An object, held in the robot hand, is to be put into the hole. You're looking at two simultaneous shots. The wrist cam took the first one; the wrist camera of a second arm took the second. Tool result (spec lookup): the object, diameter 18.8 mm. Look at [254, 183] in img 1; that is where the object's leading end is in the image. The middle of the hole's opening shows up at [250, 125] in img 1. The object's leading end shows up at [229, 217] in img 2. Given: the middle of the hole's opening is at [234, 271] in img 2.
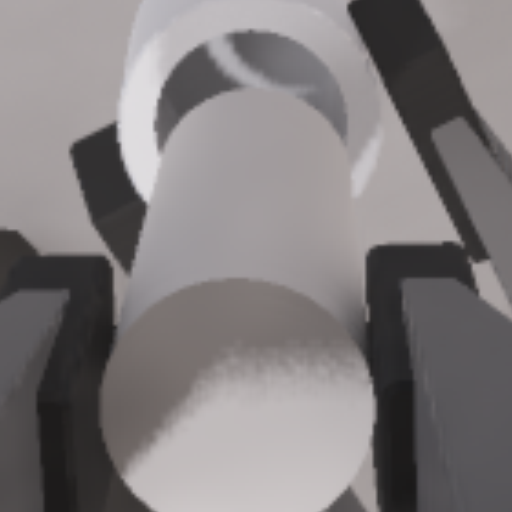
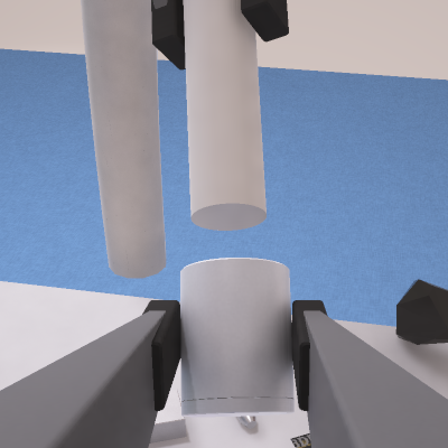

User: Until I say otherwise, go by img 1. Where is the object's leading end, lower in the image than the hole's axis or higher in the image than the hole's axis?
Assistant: lower
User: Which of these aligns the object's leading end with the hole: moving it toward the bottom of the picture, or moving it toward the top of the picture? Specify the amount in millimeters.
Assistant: up, 2.6 mm
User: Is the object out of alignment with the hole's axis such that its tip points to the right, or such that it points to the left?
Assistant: right
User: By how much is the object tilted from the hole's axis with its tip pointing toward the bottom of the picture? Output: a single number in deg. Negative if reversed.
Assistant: 1
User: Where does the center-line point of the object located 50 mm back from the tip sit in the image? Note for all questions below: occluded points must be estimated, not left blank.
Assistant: [242, 344]
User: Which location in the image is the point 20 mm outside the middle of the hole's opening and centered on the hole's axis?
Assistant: [255, 175]
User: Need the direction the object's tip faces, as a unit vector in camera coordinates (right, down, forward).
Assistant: [0.01, -0.30, 0.95]
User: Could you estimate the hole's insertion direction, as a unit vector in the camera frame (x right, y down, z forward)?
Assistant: [-0.02, -0.32, 0.95]
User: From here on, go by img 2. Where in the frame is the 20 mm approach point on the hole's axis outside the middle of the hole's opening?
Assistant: [233, 194]
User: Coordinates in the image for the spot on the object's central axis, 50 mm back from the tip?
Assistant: [220, 37]
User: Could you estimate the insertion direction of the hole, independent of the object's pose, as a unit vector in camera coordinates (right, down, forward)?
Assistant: [0.03, 0.99, -0.17]
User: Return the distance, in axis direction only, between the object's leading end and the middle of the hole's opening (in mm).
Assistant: 13.1 mm
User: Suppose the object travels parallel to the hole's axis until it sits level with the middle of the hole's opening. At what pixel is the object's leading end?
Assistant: [230, 269]
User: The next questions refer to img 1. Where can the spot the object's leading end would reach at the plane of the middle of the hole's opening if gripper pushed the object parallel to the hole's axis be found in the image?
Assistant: [251, 150]
